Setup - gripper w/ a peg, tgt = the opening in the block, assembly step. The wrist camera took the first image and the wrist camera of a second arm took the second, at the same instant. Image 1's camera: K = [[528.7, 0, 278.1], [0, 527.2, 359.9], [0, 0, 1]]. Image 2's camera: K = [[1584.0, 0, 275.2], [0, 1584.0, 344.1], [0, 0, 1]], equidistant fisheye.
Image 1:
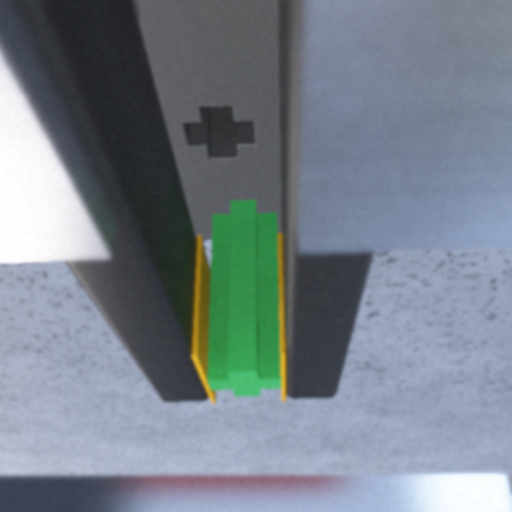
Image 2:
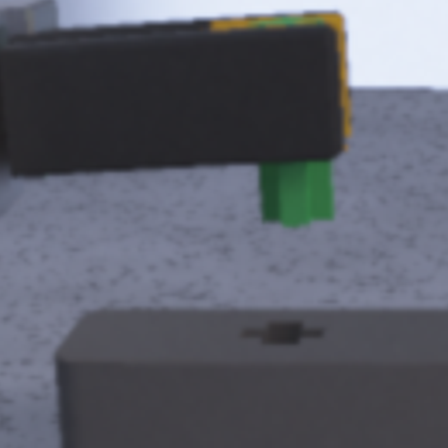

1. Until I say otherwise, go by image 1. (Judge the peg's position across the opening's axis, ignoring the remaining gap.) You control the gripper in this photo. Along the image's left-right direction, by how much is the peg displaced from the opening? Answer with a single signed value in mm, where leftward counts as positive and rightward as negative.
-5 mm
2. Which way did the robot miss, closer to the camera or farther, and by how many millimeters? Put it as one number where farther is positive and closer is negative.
+2 mm
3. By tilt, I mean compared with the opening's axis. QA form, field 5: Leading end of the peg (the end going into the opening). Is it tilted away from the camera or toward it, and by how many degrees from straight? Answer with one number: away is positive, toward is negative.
2°
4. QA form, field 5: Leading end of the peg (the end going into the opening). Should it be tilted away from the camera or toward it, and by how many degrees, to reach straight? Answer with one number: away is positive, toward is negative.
-2°
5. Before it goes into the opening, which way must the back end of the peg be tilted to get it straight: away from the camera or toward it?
The back end must be tilted 2° away from the camera.
